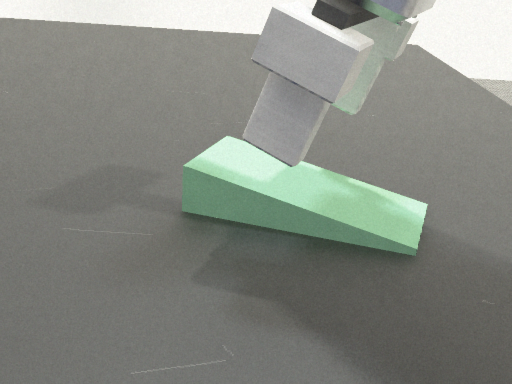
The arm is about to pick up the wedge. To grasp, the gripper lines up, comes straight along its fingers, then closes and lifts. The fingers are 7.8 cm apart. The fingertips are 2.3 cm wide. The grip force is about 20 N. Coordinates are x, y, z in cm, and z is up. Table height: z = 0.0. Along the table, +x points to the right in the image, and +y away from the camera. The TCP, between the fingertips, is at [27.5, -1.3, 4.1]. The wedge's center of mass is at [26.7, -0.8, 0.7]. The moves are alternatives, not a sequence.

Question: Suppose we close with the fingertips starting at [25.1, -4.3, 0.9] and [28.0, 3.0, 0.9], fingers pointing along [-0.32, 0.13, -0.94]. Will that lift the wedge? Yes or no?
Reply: Yes

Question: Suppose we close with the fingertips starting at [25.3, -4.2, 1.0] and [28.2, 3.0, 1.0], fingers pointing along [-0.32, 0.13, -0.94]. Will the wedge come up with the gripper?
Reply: Yes.

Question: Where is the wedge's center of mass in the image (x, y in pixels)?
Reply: [282, 191]

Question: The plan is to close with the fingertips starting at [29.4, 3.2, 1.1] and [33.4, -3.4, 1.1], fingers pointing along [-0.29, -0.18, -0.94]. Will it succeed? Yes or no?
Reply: No

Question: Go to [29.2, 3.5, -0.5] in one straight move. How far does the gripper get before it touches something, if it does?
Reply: About 4.0 cm

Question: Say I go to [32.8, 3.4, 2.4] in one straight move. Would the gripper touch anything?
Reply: No

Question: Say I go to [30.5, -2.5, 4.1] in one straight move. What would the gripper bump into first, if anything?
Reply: Nothing

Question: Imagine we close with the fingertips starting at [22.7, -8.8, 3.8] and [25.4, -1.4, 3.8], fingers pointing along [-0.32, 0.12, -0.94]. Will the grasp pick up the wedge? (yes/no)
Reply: no

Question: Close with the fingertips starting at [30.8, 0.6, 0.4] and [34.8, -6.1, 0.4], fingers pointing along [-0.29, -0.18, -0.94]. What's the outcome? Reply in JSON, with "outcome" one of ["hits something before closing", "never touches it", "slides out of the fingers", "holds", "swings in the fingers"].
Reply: {"outcome": "hits something before closing"}

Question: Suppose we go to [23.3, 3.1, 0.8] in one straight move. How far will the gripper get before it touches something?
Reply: About 4.3 cm

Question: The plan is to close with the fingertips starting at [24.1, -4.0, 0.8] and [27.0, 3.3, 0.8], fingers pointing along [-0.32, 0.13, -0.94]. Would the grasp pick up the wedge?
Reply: Yes.

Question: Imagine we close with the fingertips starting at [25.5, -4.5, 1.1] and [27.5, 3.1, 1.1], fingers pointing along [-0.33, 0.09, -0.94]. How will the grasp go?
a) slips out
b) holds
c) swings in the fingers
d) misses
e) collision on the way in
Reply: b

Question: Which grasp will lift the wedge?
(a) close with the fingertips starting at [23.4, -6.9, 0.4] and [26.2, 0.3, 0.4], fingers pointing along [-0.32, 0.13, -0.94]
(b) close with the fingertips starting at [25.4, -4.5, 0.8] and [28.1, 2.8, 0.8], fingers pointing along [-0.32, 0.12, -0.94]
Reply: (b)

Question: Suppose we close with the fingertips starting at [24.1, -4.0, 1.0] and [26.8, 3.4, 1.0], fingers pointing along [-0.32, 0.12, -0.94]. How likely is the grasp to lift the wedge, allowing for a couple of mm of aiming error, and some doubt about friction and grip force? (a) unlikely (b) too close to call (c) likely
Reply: c

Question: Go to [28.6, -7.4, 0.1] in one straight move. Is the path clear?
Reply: No.
